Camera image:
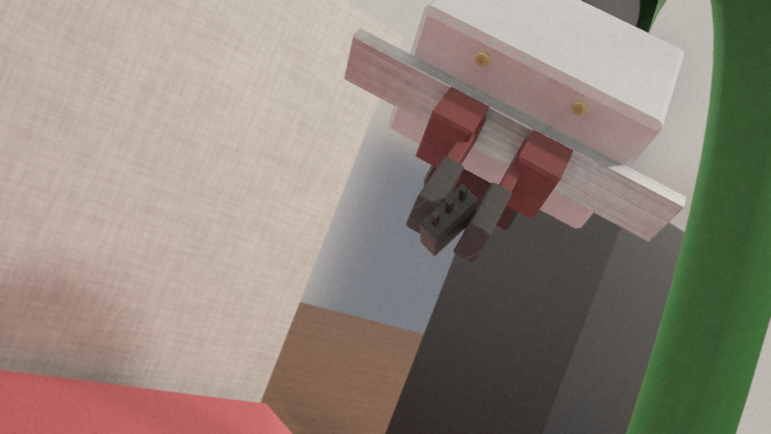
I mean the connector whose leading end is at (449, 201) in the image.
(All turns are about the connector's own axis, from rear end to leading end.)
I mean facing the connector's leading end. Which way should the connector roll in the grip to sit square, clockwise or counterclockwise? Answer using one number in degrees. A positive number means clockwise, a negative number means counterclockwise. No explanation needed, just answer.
-17.2
